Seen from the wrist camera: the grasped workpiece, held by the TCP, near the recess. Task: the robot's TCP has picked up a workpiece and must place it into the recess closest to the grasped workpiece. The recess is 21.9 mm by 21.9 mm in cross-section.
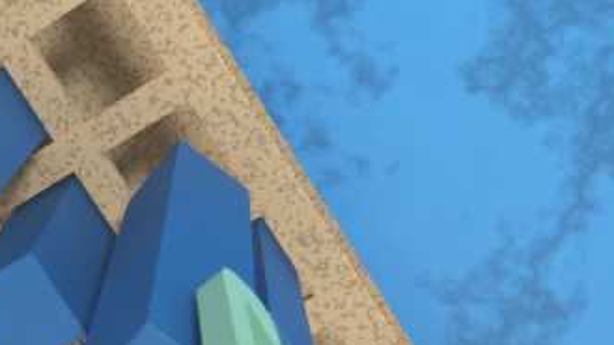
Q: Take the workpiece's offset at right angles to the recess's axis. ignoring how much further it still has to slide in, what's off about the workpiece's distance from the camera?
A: it's too far

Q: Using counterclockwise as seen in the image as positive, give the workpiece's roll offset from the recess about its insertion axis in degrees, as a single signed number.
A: 20

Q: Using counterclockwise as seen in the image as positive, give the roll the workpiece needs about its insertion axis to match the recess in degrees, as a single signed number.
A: -20

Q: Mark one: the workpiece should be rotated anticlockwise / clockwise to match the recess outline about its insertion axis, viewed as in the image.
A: clockwise

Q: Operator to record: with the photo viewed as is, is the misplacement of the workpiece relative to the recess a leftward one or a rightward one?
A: Rightward

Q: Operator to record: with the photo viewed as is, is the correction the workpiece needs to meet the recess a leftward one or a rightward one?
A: Leftward

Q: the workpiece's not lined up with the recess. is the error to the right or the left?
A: to the right

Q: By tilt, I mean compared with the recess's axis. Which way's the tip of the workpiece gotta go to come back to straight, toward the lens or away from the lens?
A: Away
